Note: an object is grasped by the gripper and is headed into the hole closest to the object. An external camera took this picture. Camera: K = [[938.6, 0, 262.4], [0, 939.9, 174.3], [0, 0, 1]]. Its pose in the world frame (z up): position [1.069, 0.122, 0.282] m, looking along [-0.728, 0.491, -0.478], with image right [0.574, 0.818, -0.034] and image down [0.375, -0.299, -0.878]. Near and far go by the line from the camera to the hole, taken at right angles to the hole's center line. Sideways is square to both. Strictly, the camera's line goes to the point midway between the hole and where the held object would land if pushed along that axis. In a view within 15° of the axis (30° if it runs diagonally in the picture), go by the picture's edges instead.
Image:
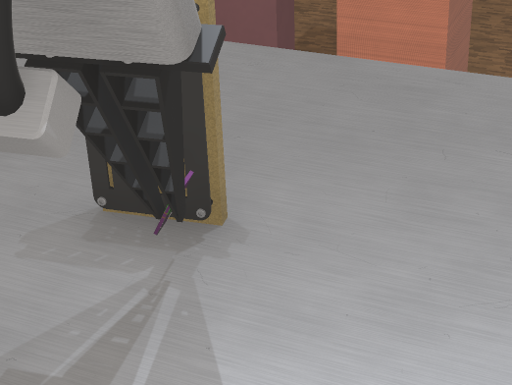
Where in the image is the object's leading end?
(183, 187)
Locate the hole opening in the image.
(183, 178)
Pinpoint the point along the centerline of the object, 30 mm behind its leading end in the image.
(164, 215)
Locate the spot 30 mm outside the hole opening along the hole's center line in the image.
(163, 205)
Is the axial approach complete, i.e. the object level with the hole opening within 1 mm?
no
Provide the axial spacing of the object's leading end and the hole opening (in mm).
11.5 mm
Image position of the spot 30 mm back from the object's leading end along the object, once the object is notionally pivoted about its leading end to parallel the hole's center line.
(163, 215)
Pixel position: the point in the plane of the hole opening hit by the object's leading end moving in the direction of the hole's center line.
(191, 177)
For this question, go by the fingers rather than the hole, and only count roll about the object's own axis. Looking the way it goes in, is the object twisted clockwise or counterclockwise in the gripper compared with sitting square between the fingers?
It's twisted clockwise in the gripper.
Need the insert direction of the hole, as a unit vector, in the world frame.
[-0.63, 0.78, 0.00]
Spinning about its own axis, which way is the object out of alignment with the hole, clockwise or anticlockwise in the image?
It's out clockwise.
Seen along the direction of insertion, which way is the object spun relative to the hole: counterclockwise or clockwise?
It's spun clockwise.
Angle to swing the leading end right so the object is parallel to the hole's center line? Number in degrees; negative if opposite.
1.0
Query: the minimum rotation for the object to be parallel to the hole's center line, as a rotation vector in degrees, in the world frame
[0, 0, -1]
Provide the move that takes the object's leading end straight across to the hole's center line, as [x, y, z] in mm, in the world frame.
[-3.6, -2.9, -0.9]
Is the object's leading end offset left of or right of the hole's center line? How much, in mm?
right, 3.3 mm
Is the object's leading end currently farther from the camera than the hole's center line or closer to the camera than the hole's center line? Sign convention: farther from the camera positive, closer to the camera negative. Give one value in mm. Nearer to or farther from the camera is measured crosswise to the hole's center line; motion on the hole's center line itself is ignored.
-3.4
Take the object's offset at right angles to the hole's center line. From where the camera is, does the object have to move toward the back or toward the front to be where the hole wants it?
back
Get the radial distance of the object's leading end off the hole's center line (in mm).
4.7 mm
